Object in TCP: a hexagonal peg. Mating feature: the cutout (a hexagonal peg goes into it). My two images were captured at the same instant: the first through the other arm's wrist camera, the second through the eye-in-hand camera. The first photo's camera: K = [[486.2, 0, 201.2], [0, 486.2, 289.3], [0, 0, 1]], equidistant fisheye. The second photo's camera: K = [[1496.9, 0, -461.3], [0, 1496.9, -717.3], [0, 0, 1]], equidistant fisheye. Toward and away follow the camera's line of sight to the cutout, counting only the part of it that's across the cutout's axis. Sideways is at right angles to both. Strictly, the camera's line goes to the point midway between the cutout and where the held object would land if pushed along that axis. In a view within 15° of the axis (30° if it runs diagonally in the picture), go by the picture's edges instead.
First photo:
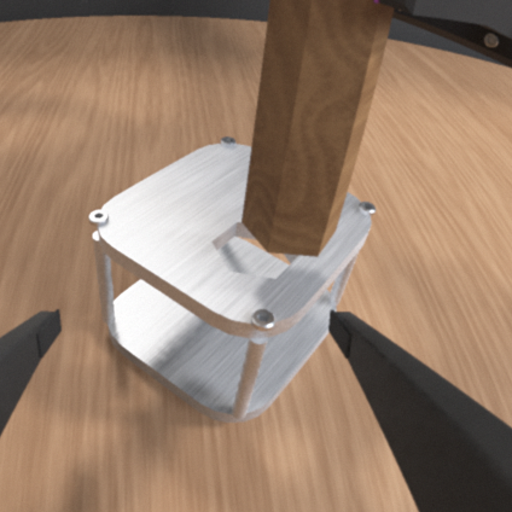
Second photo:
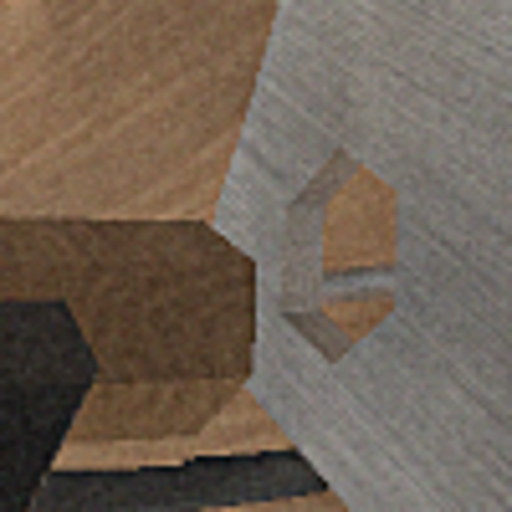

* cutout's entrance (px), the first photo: [255, 248]
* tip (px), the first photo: [288, 228]
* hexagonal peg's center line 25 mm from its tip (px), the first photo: [306, 146]
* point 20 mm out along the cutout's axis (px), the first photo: [265, 192]
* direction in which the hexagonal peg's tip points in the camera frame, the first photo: [-0.06, 0.69, 0.72]
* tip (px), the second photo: [204, 327]
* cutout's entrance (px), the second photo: [336, 256]
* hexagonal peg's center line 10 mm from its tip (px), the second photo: [125, 329]
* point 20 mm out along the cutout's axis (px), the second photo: [186, 264]
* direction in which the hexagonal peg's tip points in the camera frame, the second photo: [0.98, 0.20, 0.00]
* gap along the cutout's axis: 14 mm
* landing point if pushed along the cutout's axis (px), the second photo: [305, 320]
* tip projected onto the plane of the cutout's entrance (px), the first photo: [279, 265]
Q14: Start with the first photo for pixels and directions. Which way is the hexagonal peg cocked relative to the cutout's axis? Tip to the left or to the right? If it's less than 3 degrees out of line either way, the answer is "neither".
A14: neither
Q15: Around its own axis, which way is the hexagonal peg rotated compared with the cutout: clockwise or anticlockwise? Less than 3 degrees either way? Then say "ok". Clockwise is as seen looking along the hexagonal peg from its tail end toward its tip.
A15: anticlockwise
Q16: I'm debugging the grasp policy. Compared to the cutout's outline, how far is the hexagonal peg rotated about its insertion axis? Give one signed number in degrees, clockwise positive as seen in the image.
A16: -6°
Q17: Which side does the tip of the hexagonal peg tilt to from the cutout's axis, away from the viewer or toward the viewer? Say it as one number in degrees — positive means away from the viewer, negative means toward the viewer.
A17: 0
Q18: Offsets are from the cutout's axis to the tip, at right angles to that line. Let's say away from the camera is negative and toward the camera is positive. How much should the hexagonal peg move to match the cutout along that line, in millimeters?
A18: -5 mm
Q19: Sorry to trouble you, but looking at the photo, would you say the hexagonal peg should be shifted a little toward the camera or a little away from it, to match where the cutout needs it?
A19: away
